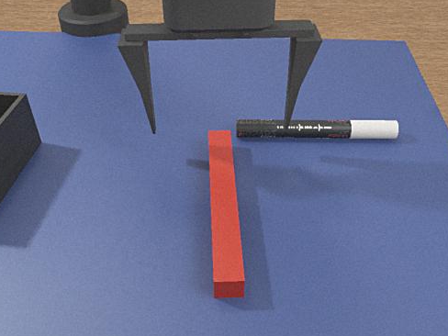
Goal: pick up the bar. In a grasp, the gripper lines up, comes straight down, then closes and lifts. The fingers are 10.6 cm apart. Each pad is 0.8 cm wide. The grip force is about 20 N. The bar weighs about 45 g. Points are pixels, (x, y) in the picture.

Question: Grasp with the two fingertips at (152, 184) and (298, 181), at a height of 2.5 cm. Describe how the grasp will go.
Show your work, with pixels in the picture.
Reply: Way in: clear.
Between the pads: nothing. They close 0.8 cm short of it.
Answer: The fingers miss it, and close on air.
